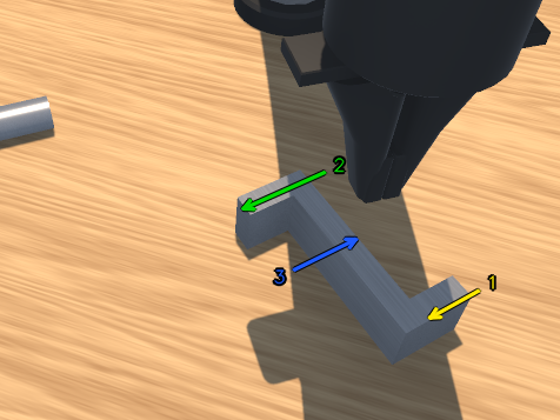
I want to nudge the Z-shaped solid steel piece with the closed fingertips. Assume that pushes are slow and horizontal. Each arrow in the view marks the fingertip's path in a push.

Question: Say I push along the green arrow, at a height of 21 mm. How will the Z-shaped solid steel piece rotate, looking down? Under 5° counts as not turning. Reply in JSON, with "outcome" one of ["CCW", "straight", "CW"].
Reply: {"outcome": "CCW"}
